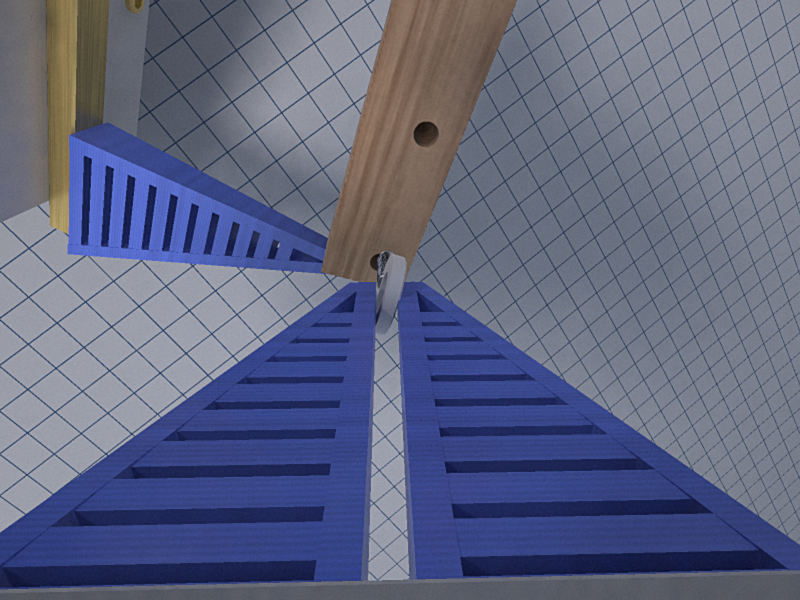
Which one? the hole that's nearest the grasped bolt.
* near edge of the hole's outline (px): (380, 253)
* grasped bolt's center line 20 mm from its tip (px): (387, 303)
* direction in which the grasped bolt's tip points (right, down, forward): [-0.03, -0.44, 0.90]
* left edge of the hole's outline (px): (369, 262)
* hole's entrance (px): (380, 262)
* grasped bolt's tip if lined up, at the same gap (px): (380, 264)
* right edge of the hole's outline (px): (391, 263)

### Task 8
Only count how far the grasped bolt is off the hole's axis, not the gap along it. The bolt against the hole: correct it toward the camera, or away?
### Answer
away

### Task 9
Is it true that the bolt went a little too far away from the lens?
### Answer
No

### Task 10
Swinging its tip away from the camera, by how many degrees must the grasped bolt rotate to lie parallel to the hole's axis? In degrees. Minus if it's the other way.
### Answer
-10.4

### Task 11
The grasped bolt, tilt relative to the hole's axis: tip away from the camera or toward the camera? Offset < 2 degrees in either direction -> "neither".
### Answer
away
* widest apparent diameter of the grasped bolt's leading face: 19 px
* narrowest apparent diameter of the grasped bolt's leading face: 18 px
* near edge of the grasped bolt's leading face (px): (387, 250)
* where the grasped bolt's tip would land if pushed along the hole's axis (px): (387, 258)
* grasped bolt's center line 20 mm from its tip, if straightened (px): (387, 321)
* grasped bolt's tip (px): (387, 259)
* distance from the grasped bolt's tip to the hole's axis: 1.8 mm
